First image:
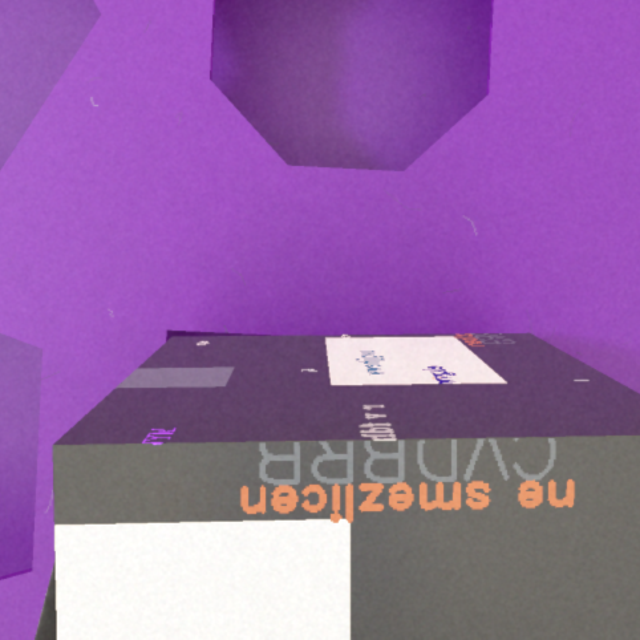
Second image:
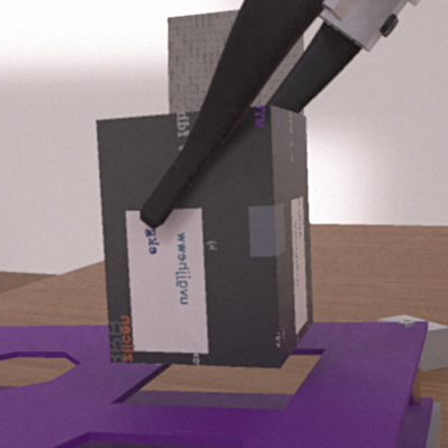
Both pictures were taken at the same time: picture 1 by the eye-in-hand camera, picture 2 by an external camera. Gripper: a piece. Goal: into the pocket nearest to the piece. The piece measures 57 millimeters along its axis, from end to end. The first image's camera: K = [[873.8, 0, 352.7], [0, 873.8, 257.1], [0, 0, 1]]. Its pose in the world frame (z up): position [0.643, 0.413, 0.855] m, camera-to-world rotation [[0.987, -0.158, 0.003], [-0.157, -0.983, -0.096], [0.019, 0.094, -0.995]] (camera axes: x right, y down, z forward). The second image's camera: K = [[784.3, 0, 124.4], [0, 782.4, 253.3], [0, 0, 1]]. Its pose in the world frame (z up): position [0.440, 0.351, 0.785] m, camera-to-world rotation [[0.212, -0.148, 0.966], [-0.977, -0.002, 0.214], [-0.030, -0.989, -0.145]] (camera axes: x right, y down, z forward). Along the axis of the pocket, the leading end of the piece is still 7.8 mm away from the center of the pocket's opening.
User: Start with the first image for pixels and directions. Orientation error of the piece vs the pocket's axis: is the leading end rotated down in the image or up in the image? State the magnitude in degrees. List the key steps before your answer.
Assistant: Leading end at (353, 474)
30 mm back along its center line: (366, 556)
If it were straight, that would be at (359, 545)
The difference has a component of 11.1 px down in the image
At about 9.07 px/mm, that's 11.1 / 9.07 = 1.2 mm
Its back end leans asin(1.2 / 30) = 2° that way, so its leading end points up in the image
Answer: up, 2°
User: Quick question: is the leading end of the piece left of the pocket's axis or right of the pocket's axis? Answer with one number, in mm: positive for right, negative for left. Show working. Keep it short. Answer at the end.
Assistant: Leading end at (353, 474), pocket at (330, 473)
Gap along the axis ≈ 7.8 mm
Pushed straight in, it lands at (352, 461)
Its miss has a component of 21.3 px right
Scale that way ≈ 6.54 px/mm
Offset = 21.3 / 6.54 = 3.3 mm
Answer: 3.3
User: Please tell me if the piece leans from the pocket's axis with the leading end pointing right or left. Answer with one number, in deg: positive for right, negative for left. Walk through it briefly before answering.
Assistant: Leading end at (353, 474)
30 mm back along its center line: (366, 556)
If it were straight, that would be at (359, 545)
The difference has a component of 7.2 px right
At about 9.11 px/mm, that's 7.2 / 9.11 = 0.8 mm
Its back end leans asin(0.8 / 30) = 2° that way, so its leading end points left
Answer: -2
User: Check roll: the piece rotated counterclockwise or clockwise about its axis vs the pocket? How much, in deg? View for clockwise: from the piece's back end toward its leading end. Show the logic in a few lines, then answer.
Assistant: Across its leading end, its midline runs from (174, 478) to (528, 471)
Matched to the pocket, that would run from (174, 468) to (528, 480)
So it's rolled about 3° counterclockwise
Answer: counterclockwise, 3°
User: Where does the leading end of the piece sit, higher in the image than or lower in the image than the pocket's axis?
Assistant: higher
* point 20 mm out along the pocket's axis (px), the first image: (330, 512)
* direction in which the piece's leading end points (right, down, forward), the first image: [-0.05, -0.05, 1.00]
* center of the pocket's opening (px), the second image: (226, 373)
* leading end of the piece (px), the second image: (219, 341)
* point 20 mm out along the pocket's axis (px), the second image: (219, 297)
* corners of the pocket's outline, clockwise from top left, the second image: (110, 403), (184, 348), (326, 348), (283, 409)
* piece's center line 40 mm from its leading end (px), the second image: (212, 187)
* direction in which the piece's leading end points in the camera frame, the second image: [0.06, 0.99, 0.10]
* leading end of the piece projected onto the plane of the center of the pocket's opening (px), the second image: (222, 370)
